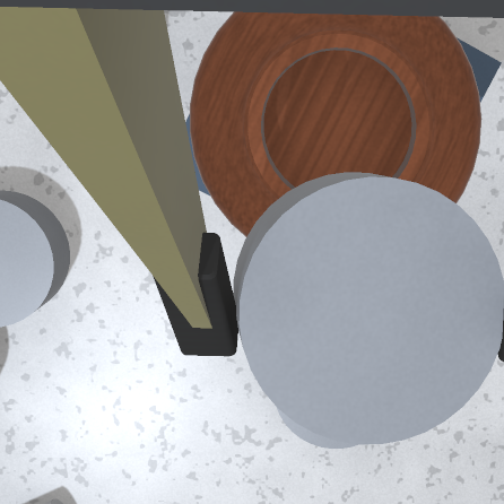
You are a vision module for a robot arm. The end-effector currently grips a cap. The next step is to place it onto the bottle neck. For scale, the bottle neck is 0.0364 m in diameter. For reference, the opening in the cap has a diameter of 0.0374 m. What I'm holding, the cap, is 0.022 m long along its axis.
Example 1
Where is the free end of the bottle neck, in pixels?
(338, 128)

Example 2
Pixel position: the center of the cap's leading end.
(353, 292)

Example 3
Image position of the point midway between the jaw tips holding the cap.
(367, 339)

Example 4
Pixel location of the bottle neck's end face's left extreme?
(247, 128)

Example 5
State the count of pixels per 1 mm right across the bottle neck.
5.2

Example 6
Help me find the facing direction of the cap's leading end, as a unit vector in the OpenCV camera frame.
[-0.18, -0.19, 0.97]

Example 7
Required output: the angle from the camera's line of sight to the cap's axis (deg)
13

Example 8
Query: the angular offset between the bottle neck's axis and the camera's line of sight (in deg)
2

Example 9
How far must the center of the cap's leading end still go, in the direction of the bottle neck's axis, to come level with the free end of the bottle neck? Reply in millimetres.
Unclear from nearly end-on: probably 21 to 42 mm. A look from the side would help.

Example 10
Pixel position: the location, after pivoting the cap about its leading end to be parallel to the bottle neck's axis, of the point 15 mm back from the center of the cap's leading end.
(356, 310)

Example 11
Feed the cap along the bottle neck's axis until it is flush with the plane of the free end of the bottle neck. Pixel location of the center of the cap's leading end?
(348, 266)

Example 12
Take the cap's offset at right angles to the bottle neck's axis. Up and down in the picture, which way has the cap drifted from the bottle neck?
Down

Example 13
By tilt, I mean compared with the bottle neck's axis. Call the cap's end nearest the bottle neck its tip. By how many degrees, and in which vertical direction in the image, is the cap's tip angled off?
2° down

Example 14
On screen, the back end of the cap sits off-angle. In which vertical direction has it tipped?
Up

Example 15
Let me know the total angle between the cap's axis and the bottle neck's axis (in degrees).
8
